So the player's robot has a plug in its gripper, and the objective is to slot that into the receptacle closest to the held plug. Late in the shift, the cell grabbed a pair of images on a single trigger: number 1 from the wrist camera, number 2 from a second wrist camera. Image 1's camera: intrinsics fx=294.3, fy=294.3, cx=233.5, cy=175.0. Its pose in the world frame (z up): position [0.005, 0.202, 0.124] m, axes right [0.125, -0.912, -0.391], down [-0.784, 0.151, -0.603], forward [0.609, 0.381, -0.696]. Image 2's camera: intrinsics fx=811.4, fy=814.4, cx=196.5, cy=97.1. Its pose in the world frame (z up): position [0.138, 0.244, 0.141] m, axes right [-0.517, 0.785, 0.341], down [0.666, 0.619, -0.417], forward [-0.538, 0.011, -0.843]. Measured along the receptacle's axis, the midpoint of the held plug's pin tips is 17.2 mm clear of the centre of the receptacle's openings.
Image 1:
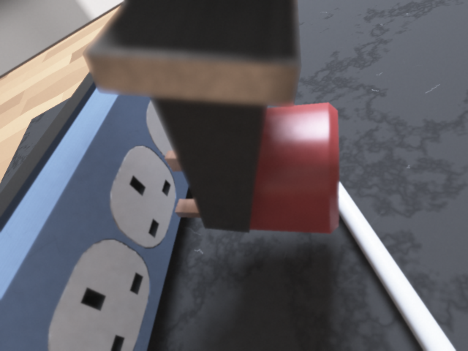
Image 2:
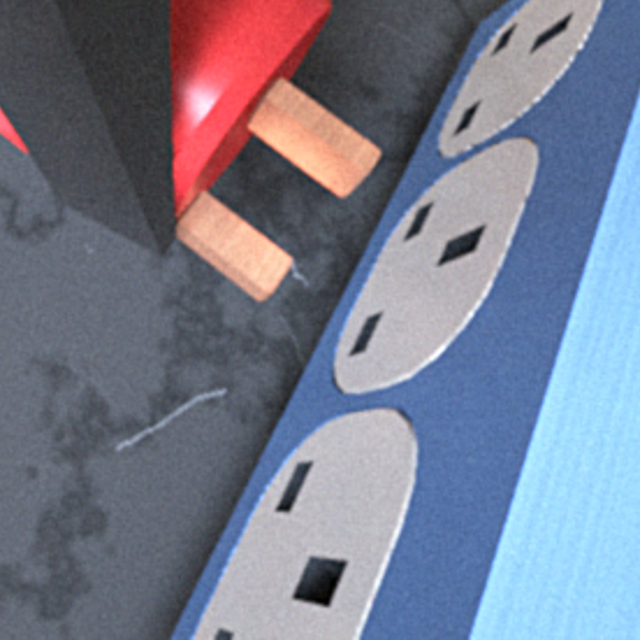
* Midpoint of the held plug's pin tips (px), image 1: [176, 173]
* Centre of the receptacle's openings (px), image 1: [148, 195]
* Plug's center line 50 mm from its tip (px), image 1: [299, 171]
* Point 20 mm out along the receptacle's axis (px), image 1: [187, 189]
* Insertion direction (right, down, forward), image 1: [-0.91, 0.16, 0.37]
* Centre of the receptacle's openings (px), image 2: [429, 259]
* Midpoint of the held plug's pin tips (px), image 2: [341, 199]
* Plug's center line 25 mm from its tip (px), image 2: [196, 90]
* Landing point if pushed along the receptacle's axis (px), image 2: [440, 276]
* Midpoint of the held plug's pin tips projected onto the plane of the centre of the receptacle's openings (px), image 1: [143, 179]

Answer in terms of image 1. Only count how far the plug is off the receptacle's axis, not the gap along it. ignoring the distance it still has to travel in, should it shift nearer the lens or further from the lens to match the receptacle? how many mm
further from the lens, 1 mm

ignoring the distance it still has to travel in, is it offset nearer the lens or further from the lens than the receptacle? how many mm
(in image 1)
nearer the lens, 1 mm

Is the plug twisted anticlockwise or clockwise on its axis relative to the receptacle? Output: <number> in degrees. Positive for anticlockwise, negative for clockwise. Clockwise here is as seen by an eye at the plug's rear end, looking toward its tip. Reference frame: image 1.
0

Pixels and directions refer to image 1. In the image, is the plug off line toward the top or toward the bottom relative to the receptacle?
Toward the top

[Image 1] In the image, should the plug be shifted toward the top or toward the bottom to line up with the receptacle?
Toward the bottom

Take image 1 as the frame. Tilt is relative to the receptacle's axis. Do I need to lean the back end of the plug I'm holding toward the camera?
Yes.

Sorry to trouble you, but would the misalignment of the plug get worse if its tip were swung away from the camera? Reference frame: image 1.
No

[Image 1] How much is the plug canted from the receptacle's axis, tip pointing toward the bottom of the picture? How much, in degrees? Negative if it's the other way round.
-9

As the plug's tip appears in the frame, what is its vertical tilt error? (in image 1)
Tip tilted up
